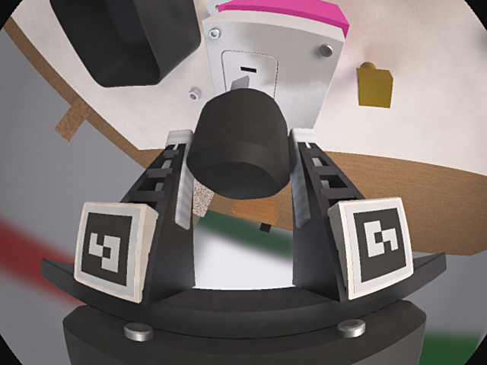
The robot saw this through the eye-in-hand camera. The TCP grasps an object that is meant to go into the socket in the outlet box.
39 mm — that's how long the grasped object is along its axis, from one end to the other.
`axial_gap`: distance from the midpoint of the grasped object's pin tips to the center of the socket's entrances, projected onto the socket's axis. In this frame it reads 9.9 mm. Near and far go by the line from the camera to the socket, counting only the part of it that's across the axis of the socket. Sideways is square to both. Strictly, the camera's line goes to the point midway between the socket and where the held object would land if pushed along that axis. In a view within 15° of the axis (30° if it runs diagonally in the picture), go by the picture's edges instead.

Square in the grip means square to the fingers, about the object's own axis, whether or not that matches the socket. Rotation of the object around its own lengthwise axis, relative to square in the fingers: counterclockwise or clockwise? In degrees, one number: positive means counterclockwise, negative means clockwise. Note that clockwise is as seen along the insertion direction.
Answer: 28
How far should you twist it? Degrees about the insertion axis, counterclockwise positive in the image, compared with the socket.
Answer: -26
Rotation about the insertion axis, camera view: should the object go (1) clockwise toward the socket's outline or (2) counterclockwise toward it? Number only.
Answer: 1
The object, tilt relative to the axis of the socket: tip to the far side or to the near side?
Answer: Far side
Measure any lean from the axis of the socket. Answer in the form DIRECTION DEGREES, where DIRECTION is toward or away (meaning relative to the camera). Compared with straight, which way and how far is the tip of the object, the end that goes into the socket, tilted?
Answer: away 8
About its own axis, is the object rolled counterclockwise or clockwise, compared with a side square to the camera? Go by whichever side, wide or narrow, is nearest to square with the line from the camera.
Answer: Counterclockwise
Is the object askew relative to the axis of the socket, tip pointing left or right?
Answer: Left
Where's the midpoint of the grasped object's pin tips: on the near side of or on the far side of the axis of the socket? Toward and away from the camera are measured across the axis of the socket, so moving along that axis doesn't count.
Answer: Near side
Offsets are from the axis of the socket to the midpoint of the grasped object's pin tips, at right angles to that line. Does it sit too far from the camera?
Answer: No.
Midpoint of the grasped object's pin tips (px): (248, 91)
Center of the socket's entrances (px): (248, 81)
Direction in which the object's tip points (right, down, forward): [0.09, -0.90, 0.42]
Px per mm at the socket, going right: 2.3
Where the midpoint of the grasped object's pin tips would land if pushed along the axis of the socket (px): (256, 78)
